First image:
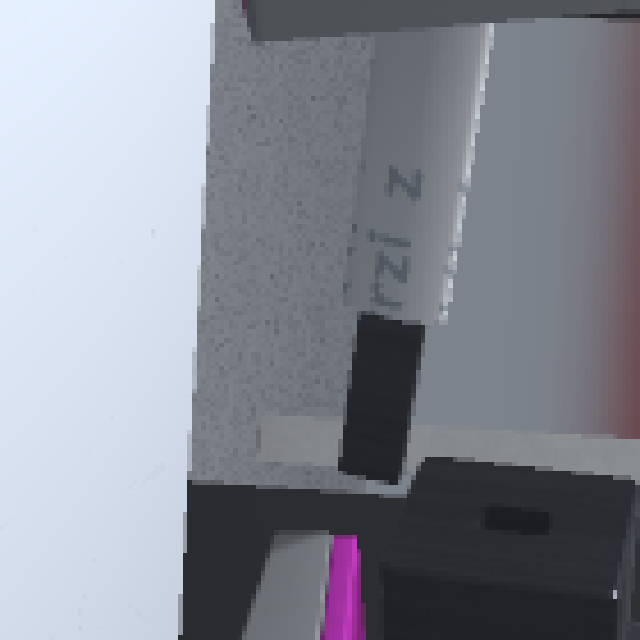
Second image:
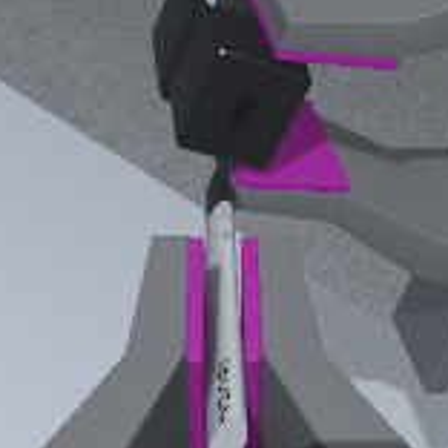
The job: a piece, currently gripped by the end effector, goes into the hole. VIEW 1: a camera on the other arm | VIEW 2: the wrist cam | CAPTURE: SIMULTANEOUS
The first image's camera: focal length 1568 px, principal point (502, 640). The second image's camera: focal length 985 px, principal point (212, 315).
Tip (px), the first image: (370, 472)
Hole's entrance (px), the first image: (514, 520)
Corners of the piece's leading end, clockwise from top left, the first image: (343, 458), (404, 471), (398, 486), (336, 472)
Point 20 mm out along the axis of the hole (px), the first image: (521, 270)
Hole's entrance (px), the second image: (243, 114)
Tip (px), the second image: (217, 182)
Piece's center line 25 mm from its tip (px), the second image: (220, 270)
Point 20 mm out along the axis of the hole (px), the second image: (263, 199)
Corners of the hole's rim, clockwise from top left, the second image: (241, 96), (260, 102), (246, 131), (226, 126)
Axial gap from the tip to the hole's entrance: 2.8 mm
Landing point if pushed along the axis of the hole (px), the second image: (215, 171)
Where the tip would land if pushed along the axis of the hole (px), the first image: (372, 503)
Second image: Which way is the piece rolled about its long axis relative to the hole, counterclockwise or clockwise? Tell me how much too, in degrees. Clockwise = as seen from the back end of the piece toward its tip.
Counterclockwise, 2°
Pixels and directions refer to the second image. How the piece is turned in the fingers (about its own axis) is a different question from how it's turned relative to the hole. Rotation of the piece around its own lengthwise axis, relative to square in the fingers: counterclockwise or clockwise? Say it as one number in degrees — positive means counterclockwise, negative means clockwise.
-21
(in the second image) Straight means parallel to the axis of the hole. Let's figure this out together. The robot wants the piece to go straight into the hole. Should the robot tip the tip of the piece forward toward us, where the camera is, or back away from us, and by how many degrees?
Forward toward us, 11 degrees.
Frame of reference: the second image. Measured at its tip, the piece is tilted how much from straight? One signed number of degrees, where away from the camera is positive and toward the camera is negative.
+11°
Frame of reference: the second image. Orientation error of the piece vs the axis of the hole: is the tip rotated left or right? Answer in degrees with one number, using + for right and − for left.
4
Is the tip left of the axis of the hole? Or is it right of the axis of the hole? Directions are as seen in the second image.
Left
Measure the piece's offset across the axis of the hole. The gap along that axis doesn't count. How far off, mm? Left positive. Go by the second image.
5.9 mm
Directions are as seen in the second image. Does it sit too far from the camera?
Yes.
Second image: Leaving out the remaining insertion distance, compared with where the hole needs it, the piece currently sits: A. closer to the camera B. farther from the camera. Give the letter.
B
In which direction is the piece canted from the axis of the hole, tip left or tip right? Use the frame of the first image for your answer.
Left
